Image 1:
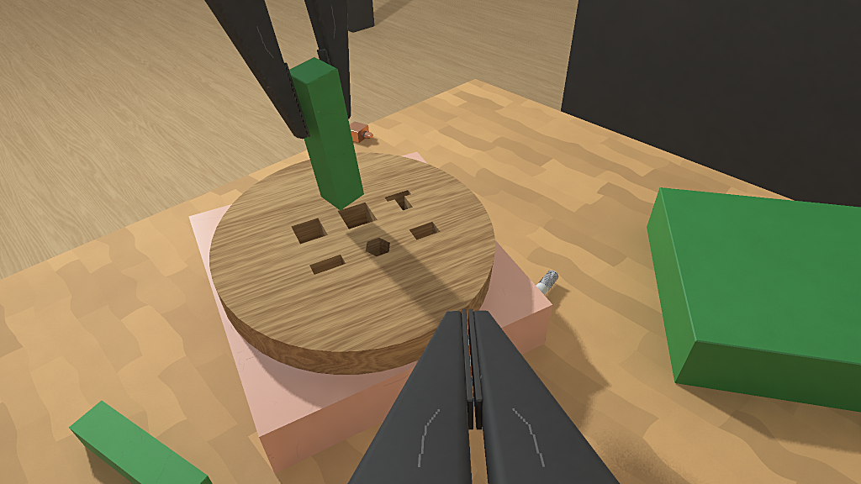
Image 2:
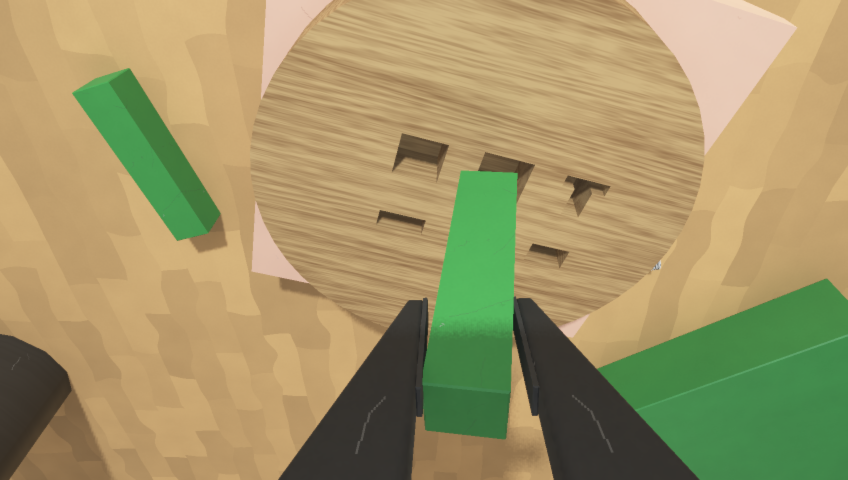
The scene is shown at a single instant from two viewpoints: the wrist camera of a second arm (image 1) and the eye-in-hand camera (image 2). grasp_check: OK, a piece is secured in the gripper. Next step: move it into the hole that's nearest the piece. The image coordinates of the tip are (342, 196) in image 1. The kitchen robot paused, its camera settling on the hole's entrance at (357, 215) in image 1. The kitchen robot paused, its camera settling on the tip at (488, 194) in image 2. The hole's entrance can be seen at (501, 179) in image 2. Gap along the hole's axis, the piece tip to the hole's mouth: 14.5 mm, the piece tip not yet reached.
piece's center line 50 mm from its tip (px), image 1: (323, 119)
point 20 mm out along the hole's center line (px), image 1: (354, 187)
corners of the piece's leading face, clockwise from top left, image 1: (321, 197), (344, 181), (364, 194), (340, 211)
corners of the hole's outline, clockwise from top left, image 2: (485, 152), (535, 164), (516, 204), (469, 193)
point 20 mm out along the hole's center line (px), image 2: (505, 216)
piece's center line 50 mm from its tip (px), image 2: (475, 315)
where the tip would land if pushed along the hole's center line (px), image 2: (486, 168)
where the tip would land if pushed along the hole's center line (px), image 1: (344, 215)
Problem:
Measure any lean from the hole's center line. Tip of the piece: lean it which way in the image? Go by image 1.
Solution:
Left
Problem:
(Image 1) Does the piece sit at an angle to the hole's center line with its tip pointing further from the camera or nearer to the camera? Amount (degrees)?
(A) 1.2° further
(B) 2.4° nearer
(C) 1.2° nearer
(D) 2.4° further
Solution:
D
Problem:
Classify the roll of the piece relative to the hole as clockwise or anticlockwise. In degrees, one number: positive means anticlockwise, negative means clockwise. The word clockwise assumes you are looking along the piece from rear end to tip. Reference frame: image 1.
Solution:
17.4
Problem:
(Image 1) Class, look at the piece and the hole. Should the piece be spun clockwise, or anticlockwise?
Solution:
clockwise
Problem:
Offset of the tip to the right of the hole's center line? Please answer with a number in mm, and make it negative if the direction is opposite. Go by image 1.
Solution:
-6.9
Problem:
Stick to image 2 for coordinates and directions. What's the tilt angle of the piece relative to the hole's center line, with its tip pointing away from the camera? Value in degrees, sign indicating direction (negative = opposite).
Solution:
2.2
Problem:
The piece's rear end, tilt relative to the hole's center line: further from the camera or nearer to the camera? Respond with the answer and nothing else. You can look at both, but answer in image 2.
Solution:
nearer
